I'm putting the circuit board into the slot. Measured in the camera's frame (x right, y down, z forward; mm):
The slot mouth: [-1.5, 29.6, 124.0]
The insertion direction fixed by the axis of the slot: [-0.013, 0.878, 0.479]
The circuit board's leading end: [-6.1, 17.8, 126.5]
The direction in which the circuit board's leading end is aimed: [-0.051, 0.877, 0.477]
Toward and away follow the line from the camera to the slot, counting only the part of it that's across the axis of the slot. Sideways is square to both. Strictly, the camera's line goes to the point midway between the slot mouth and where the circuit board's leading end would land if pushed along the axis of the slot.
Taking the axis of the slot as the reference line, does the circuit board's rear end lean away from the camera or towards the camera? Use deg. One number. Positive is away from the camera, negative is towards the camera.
0

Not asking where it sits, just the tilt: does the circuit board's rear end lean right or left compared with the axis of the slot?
right

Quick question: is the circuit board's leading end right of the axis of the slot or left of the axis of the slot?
left

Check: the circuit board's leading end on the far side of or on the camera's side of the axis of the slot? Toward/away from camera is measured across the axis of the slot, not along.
far side
